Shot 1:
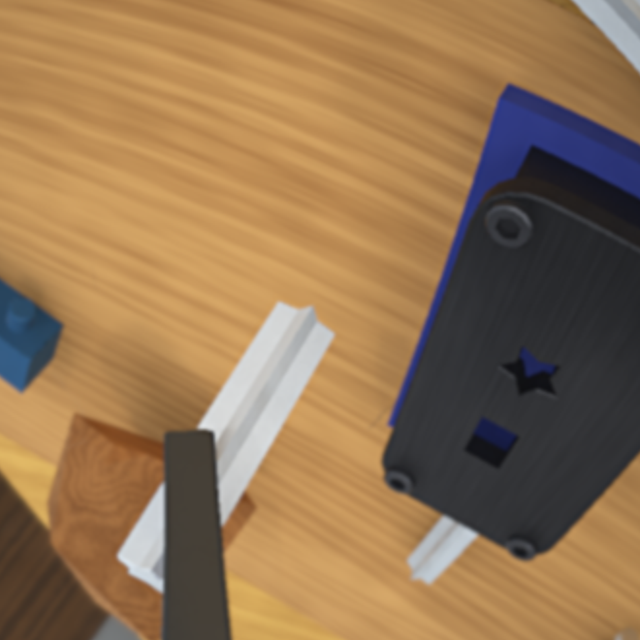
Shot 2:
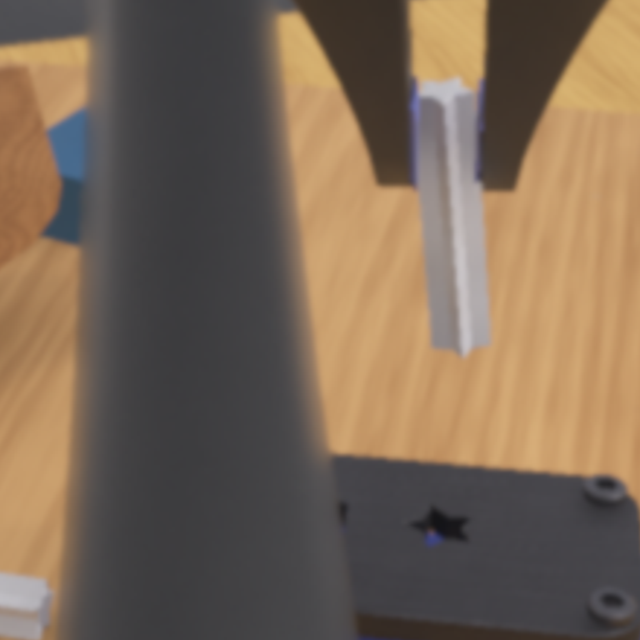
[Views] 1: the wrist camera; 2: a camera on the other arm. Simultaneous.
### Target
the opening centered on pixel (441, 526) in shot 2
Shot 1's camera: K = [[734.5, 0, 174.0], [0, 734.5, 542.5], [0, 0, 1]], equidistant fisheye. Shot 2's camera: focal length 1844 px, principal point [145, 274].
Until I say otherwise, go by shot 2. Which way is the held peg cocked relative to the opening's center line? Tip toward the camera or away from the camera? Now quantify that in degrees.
2° away
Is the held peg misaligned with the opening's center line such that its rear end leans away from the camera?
No
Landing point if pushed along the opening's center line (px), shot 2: [456, 405]
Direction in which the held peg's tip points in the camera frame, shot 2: [0.14, 0.87, 0.48]
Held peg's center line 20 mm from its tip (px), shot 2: [453, 237]
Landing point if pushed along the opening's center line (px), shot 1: [338, 276]
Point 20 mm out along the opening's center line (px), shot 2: [448, 416]
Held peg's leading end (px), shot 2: [460, 342]
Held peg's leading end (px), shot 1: [304, 321]
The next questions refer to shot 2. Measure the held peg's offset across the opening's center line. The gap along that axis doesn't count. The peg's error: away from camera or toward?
Away from the camera.
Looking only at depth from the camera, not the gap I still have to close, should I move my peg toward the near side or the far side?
Toward the near side.
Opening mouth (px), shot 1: [531, 374]
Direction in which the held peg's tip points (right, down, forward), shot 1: [0.50, -0.83, 0.25]
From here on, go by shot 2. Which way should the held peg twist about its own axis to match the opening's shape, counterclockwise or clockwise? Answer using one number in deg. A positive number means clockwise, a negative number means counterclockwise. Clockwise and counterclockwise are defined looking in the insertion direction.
24
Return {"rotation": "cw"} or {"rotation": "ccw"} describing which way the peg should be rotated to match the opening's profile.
{"rotation": "cw"}
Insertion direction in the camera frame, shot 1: [0.54, -0.77, 0.35]
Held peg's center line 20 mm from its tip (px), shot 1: [243, 421]
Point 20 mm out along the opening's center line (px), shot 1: [493, 465]
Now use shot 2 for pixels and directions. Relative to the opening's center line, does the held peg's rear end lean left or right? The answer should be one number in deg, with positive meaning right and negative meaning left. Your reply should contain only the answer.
-7
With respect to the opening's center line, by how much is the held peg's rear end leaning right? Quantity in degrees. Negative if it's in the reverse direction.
-7
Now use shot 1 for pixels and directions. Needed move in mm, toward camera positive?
3 mm
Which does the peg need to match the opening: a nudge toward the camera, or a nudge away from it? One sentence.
It needs a nudge toward the camera.
